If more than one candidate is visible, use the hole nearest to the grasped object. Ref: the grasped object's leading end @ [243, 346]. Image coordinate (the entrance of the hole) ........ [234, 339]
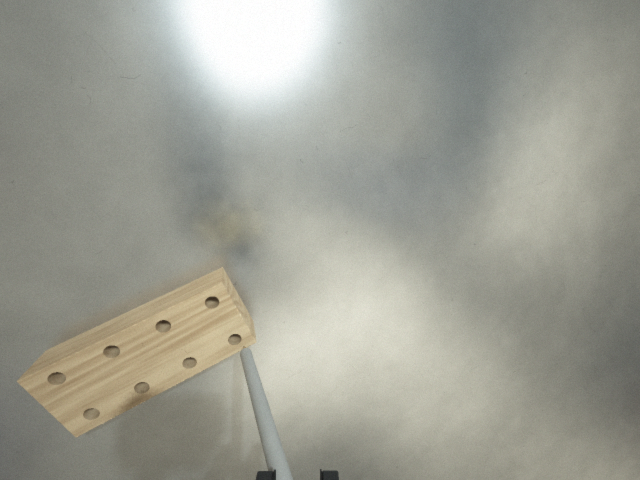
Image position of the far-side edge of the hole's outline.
[235, 345]

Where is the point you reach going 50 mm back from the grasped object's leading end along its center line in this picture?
[255, 388]

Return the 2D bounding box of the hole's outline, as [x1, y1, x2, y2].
[228, 333, 241, 345]

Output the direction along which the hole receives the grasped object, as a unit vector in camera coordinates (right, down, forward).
[-0.29, -0.25, 0.92]

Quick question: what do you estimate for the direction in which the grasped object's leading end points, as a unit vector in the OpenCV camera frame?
[-0.37, -0.11, 0.92]

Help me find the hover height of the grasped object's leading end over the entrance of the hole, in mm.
0 mm

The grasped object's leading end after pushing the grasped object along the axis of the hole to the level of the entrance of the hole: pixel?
[243, 346]

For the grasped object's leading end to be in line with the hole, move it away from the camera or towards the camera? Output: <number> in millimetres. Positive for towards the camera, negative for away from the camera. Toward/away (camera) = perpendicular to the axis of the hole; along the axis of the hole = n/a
7

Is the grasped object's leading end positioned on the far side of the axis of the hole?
Yes

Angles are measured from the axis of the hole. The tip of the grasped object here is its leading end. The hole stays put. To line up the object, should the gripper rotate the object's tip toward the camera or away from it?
Rotate the tip 8° toward the camera.

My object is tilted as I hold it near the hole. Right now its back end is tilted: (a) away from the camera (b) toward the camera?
b

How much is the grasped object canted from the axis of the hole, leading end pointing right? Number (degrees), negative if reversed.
-5

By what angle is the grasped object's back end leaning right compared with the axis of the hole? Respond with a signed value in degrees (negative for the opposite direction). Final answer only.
5
